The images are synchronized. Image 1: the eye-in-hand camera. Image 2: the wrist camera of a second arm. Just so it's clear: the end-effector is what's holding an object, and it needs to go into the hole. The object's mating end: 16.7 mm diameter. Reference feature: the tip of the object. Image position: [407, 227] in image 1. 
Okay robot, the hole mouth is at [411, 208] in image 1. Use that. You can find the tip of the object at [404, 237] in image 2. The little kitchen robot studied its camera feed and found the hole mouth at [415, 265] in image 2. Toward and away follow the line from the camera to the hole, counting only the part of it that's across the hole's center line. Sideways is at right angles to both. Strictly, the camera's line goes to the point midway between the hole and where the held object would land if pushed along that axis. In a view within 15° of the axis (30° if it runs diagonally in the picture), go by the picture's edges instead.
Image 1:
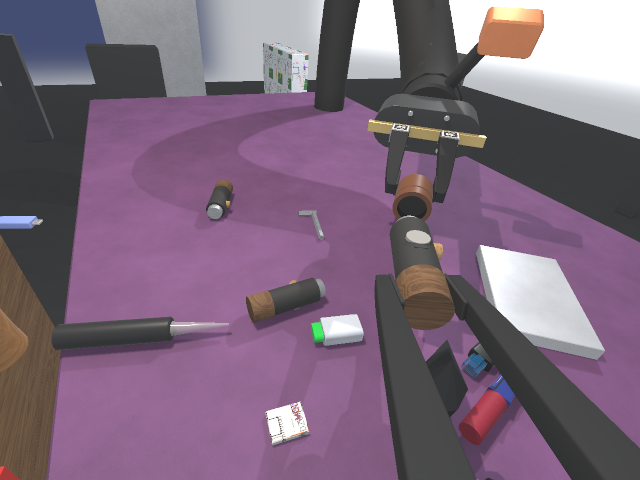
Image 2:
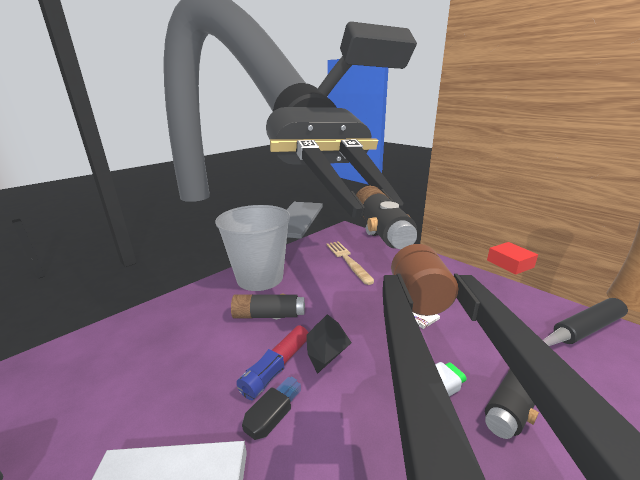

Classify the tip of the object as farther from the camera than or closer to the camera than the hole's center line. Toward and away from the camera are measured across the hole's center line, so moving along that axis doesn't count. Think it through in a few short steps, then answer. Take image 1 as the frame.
Image 1: leading end at [407, 227], hole at [411, 208]
Image 2: leading end at [404, 237], hole at [415, 265]
Let g be the gap along the axis, d the offset away from image 1's camera, and s the offset to the right in image 1
s ≈ -0.5 mm
In image 1 it looks 11.0 mm out along the axis: 0.51 g + 0.86 d = 11.0
In image 2 it looks 17.4 mm out along the axis: 0.52 g - 0.7 d + 0.49 s = 17.4
Solving: g = 28.4 mm, d = -4.1 mm
Answer: closer

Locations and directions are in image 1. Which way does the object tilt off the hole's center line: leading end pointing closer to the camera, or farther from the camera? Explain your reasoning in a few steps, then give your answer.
Leading end at [407, 227]
50 mm back along its center line: [420, 284]
If it were straight, that would be at [398, 285]
The difference has a component of 3.6 px closer to the camera
At about 1.57 px/mm, that's 3.6 / 1.57 = 2.3 mm
Its back end leans asin(2.3 / 50) = 3° that way, so its leading end points farther from the camera
Answer: farther

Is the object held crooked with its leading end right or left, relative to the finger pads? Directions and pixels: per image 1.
right

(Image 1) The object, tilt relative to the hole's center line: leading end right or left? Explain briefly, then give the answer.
Leading end at [407, 227]
50 mm back along its center line: [420, 284]
If it were straight, that would be at [398, 285]
The difference has a component of 22.0 px right
At about 2.23 px/mm, that's 22.0 / 2.23 = 9.9 mm
Its back end leans asin(9.9 / 50) = 11° that way, so its leading end points left
Answer: left
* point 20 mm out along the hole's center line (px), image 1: [409, 225]
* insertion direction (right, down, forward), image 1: [0.29, -0.58, 0.76]
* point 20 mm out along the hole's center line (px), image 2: [406, 249]
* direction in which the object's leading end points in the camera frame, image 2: [0.19, 0.44, -0.88]
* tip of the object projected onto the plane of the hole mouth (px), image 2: [417, 258]
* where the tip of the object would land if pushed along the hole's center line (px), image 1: [411, 203]

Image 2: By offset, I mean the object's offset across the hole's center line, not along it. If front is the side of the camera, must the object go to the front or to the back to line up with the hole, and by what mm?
To the back, 3.0 mm.

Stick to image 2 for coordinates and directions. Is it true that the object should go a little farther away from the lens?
Yes
